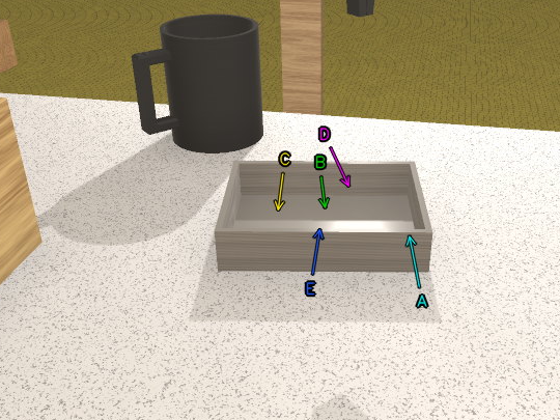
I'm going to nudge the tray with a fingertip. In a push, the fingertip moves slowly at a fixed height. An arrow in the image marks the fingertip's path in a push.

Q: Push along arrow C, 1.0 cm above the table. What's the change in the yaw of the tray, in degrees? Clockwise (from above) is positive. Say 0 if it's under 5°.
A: -25
